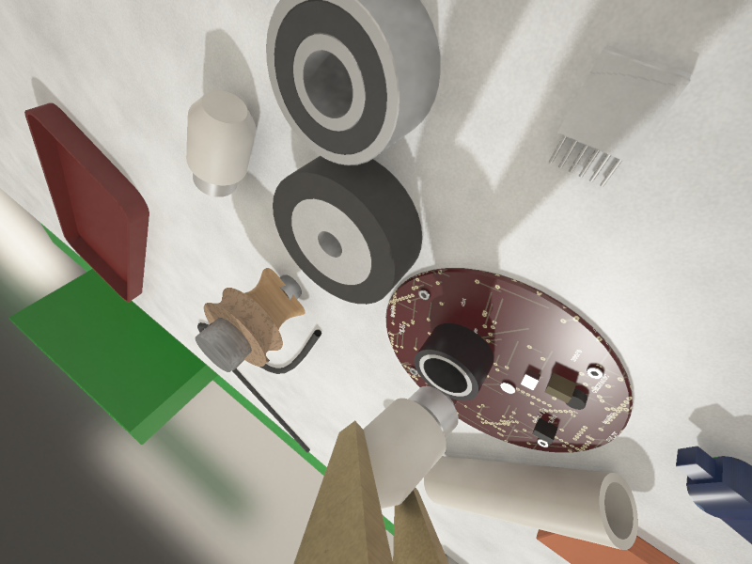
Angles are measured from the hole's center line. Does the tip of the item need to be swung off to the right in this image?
No.
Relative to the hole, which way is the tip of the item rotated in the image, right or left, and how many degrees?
Right, 11.0 degrees
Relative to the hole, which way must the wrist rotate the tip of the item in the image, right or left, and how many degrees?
Left, 11.0 degrees
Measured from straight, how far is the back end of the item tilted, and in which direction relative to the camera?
7.3°, toward the camera
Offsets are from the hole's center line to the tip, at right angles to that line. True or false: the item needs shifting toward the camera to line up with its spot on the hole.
True
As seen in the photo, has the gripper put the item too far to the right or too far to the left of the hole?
It has put it too far to the right.
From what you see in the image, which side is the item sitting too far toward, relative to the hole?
The right
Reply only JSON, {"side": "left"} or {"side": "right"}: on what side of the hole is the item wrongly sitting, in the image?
{"side": "right"}
